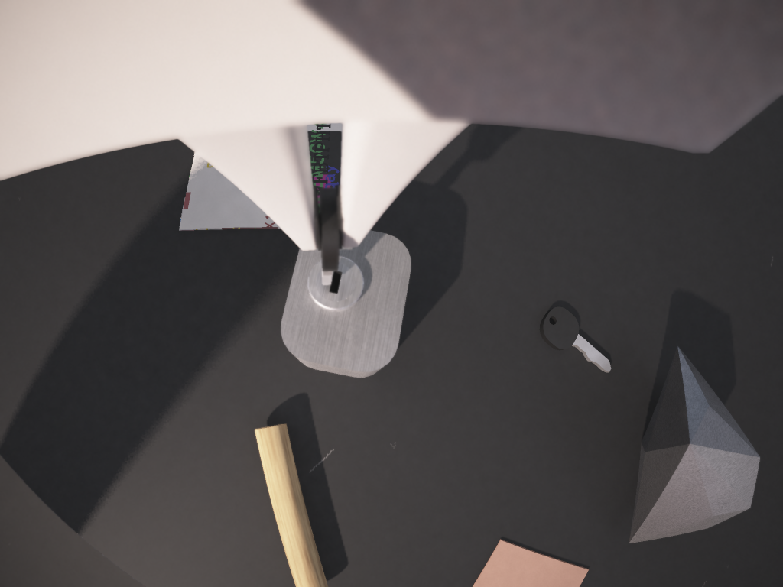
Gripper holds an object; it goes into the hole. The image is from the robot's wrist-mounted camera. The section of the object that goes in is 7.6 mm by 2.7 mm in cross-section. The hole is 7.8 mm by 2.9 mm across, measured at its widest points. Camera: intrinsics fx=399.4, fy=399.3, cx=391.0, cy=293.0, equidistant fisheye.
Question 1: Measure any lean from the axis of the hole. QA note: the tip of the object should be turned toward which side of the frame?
Right
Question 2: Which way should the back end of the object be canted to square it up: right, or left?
It should be canted left.
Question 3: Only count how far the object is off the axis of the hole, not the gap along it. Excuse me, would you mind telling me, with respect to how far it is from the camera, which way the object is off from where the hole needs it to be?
Too near the camera
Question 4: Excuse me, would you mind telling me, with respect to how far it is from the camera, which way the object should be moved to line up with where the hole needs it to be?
Farther from the camera
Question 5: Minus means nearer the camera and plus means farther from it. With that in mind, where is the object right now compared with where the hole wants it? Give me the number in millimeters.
-1.0 mm
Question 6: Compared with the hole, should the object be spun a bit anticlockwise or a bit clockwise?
clockwise
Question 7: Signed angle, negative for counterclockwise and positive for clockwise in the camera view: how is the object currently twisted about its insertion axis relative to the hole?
-16°
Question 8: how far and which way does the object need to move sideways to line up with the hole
3.0 mm right
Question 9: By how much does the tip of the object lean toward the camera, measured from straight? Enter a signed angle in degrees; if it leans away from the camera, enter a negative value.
4°
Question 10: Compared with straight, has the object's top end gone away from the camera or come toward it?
Away
